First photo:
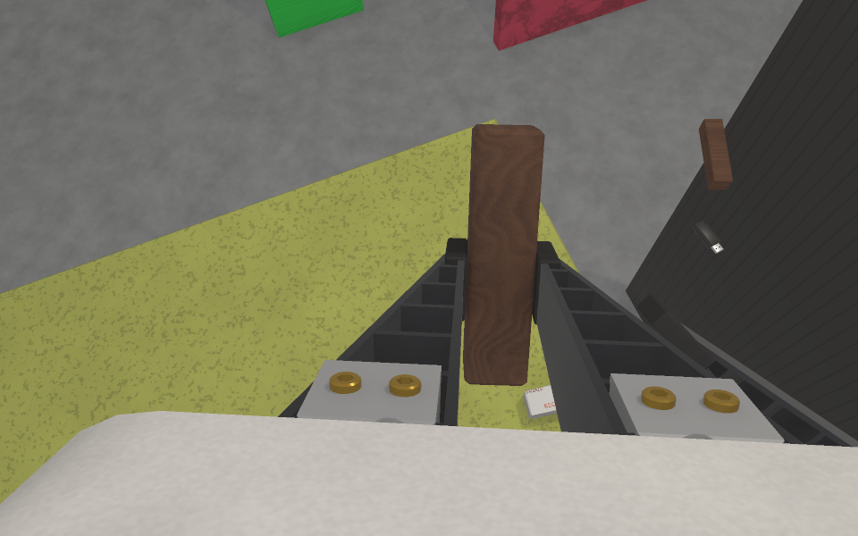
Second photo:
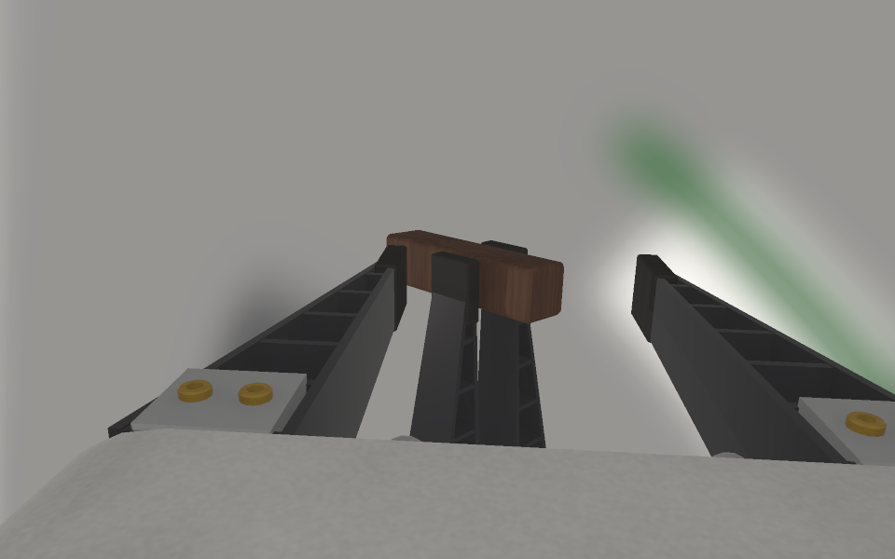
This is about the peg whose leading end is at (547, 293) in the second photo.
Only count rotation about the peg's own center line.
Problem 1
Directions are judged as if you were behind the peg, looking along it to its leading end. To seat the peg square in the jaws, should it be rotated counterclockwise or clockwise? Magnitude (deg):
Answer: Clockwise, 2°

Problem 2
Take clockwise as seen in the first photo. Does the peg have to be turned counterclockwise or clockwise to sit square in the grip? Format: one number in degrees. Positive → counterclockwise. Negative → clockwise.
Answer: -2

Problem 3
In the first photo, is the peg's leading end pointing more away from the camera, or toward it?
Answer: Away
